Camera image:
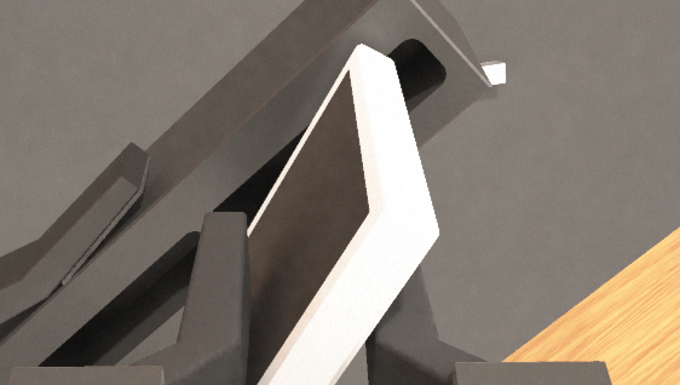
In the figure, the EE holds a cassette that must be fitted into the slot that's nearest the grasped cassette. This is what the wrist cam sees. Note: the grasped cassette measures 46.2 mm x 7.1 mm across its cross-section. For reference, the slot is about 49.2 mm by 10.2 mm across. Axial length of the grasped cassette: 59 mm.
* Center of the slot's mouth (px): [324, 149]
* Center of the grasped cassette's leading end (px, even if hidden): [309, 162]
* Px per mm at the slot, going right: 5.8
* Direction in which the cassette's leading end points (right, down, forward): [0.00, -0.47, 0.88]
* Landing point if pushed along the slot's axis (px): [309, 160]
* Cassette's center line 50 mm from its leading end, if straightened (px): [313, 317]
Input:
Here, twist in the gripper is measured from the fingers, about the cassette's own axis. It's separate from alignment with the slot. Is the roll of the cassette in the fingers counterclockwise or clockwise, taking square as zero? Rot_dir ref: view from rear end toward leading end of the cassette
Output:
Clockwise
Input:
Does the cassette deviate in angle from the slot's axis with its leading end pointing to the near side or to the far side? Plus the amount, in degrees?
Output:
Near side, 1°
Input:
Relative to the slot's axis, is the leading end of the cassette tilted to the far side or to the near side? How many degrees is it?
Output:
Near side, 1°
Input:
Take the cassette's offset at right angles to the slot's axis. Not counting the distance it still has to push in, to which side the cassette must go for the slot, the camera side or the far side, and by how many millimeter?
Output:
To the camera side, 2.0 mm.
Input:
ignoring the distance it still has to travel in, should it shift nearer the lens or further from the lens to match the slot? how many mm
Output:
nearer the lens, 2.0 mm
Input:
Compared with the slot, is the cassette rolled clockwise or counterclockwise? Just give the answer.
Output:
Counterclockwise
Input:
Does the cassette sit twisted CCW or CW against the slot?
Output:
It sits twisted 18° CCW.
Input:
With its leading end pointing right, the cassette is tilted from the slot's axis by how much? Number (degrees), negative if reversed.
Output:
0
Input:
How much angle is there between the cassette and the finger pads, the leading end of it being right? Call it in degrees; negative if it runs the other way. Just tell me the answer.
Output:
0
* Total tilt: 1°
